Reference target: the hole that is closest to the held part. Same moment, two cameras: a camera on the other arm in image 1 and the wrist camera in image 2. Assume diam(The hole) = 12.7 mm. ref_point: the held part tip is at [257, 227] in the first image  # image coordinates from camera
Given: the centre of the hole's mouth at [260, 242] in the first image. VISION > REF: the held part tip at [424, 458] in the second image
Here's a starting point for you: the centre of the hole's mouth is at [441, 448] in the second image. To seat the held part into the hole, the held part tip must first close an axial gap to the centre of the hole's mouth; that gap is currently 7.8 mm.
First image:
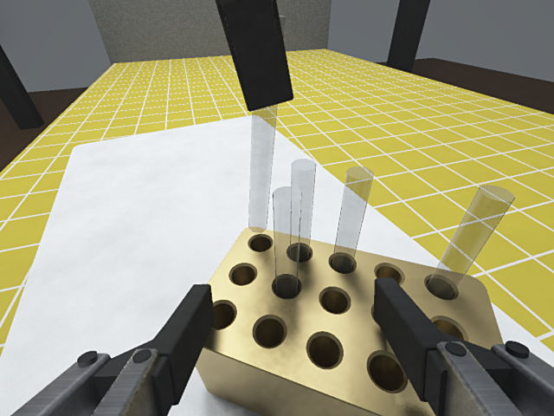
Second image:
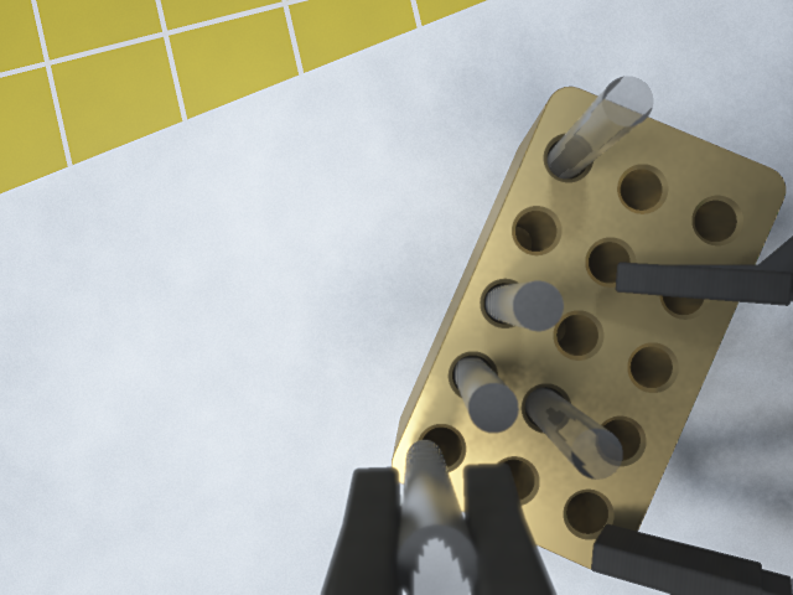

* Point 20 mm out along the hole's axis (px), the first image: [258, 216]
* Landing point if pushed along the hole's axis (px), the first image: [258, 236]
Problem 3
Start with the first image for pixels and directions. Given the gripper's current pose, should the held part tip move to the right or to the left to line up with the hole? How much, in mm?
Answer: 0.9 mm right
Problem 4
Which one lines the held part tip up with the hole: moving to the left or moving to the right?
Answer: Right
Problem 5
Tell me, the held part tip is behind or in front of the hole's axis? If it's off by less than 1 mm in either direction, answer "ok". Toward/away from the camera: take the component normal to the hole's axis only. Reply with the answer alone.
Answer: Behind
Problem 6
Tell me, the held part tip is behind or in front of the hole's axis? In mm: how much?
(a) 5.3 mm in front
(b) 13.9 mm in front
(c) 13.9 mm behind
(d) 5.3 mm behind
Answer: d
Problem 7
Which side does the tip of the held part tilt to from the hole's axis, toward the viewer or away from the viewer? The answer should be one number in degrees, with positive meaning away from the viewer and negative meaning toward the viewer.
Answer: 1.2
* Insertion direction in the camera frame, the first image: [0.02, 0.79, 0.61]
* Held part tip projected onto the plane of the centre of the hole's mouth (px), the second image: [424, 452]
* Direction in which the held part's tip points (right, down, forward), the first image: [-0.09, 0.78, 0.62]
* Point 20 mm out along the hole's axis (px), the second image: [443, 466]
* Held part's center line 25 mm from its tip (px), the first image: [259, 192]
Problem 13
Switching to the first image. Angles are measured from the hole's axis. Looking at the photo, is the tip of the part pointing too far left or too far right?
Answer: It's pointing too far left.
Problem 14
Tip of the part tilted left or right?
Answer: Left
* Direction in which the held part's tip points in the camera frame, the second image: [0.03, 0.12, 0.99]
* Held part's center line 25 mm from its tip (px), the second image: [425, 472]
